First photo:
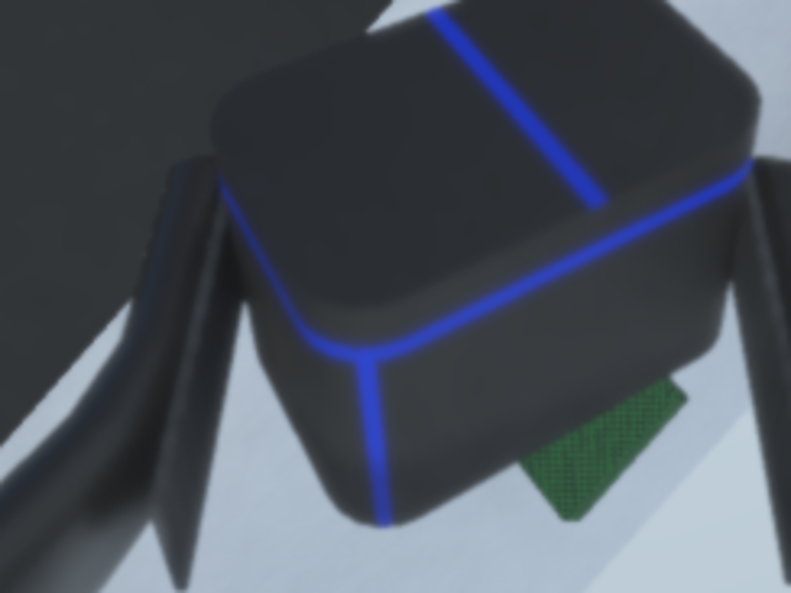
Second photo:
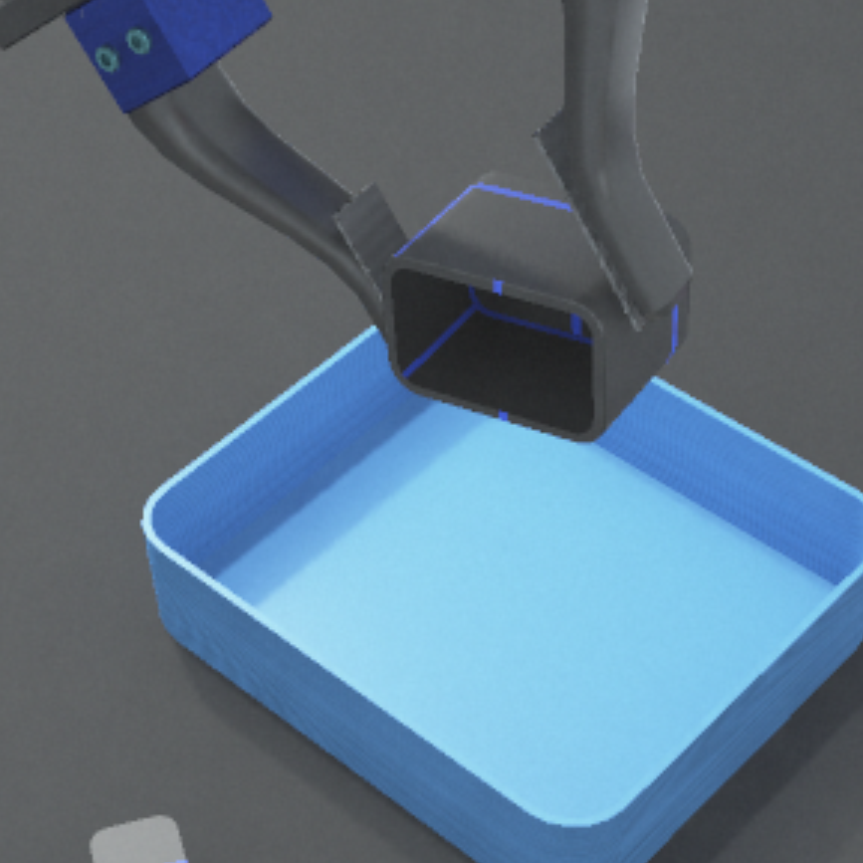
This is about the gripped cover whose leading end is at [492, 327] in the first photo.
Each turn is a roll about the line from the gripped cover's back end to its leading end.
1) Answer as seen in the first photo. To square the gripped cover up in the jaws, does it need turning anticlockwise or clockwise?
clockwise
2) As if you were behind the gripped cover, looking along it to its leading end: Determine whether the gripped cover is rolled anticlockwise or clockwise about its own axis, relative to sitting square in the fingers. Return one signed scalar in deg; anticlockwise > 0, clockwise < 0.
30.7
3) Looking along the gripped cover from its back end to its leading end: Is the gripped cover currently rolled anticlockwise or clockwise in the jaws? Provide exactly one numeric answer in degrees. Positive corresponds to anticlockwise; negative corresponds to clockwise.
30.7
